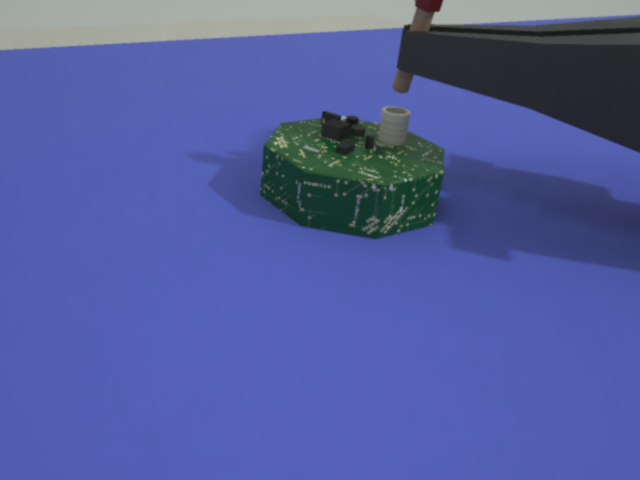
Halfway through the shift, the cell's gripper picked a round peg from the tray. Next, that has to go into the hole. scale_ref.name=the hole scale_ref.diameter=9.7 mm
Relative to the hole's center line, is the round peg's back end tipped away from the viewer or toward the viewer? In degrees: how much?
toward, 15.0 deg
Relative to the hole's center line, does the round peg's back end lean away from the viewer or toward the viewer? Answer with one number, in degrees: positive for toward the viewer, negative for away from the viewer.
15.0
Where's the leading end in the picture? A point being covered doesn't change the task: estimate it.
(400,89)
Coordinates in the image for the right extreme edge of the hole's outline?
(407,112)
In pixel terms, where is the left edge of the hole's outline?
(385,109)
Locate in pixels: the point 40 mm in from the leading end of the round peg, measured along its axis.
(427,3)
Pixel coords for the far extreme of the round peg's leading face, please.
(401,85)
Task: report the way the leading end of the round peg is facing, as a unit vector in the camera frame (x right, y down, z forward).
[-0.20, 0.71, 0.68]
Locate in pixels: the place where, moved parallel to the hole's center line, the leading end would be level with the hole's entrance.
(396,110)
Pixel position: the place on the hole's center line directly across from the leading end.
(399,89)
